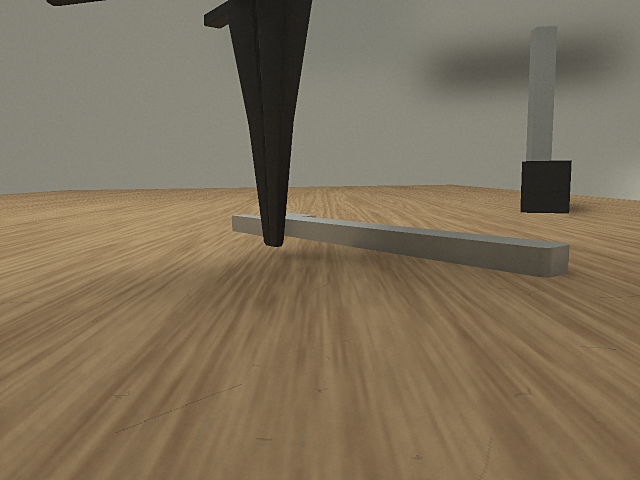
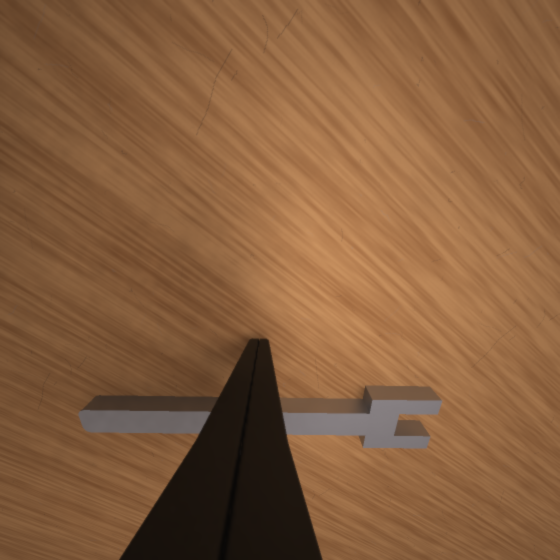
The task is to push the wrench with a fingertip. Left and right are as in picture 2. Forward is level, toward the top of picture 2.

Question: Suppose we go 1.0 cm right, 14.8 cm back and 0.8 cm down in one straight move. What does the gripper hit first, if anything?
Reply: The wrench
